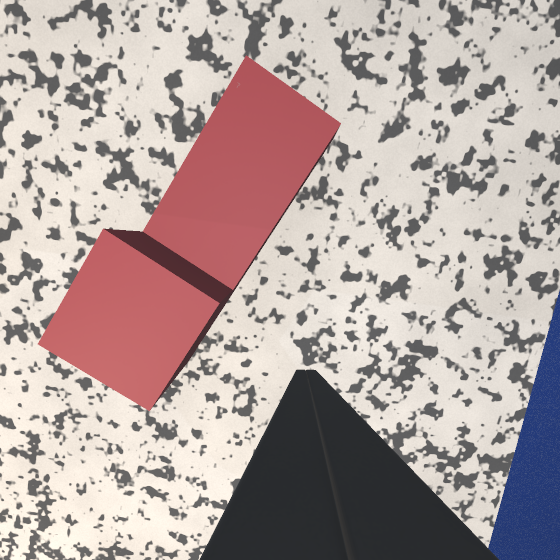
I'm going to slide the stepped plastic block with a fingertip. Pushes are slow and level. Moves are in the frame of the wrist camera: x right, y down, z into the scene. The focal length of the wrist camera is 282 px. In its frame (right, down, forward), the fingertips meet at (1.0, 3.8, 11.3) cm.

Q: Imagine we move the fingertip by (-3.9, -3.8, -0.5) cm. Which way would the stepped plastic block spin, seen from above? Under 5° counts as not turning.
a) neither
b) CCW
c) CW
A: a

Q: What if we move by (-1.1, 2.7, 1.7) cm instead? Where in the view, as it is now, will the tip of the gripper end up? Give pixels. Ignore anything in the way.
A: (277, 421)

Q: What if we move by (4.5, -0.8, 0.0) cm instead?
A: (419, 355)

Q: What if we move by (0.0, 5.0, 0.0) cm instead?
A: (305, 500)
